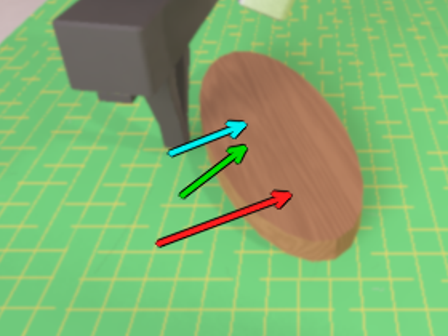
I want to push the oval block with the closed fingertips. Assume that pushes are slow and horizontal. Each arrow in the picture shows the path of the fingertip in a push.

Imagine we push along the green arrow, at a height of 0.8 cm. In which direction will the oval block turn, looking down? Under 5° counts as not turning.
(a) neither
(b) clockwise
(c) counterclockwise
a
